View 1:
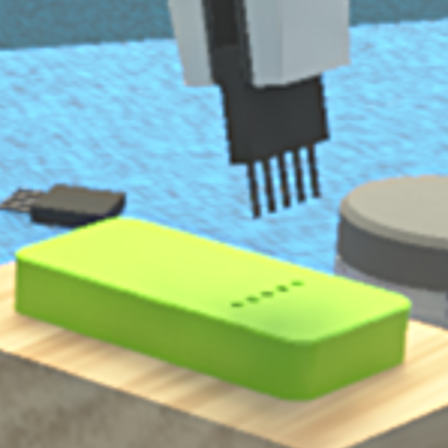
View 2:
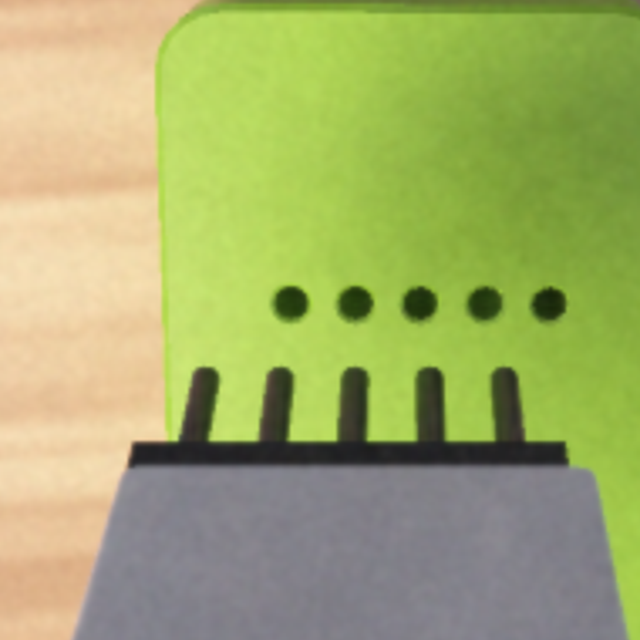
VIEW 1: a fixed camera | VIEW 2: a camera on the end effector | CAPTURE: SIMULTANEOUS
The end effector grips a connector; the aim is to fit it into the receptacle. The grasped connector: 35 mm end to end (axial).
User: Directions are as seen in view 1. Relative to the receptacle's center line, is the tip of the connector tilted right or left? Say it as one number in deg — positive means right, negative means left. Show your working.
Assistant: Tip at [287, 207]
20 mm back along its center line: [275, 110]
If it were straight, that would be at [294, 112]
The difference has a component of 19.2 px left
At about 5.0 px/mm, that's 19.2 / 5.0 = 3.8 mm
Its tail end leans asin(3.8 / 20) = 11° that way, so its tip points right
=> 11
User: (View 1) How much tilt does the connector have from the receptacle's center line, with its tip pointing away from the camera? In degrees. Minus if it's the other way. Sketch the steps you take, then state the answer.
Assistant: If it were straight, the connector would be seen about 73° from end-on
It's seen about 81° from end-on
Its tail end leans 81 - 73 = 8° farther from the camera, so its tip points closer to the camera
=> -8
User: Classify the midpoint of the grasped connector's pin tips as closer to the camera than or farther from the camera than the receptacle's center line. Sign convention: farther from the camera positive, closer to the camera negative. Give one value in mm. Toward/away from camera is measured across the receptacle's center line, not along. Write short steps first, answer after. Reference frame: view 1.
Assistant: View 1: tip at [287, 207], receptacle at [267, 293]
View 2: tip at [355, 378], receptacle at [420, 304]
Let g be the gap along the axis, d the offset away from view 1's camera, and s the offset to the right in view 1
s ≈ 2.6 mm
In view 1 it looks 17.7 mm out along the axis: 0.95 g + 0.32 d = 17.7
In view 2 it looks -4.6 mm across the axis (right is positive): -0.83 d - 0.56 s = -4.6
Solving: g = 17.4 mm, d = 3.8 mm
=> 3.8
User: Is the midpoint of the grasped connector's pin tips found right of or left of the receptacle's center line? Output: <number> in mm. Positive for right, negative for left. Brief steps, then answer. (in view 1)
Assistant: Tip at [287, 207], receptacle at [267, 293]
Gap along the axis ≈ 17.4 mm
Pushed straight in, it lands at [281, 289]
Its miss has a component of 13.0 px right
Scale that way ≈ 4.94 px/mm
Offset = 13.0 / 4.94 = 2.6 mm
=> 2.6
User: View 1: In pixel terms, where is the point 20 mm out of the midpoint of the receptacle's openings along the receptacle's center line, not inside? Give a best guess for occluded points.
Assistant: [274, 200]
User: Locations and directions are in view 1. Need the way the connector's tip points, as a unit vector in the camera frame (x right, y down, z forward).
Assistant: [0.14, 0.98, 0.16]
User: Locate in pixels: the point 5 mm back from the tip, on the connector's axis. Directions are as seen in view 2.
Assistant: [353, 420]
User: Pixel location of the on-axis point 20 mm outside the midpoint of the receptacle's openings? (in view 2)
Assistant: [422, 392]
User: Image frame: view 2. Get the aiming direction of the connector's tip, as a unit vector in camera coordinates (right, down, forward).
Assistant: [0.00, -0.45, 0.89]
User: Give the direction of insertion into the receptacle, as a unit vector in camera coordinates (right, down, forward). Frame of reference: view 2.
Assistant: [0.01, -0.23, 0.97]
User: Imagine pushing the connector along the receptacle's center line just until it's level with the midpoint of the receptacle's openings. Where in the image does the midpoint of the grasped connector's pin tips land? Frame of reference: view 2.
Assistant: [362, 304]
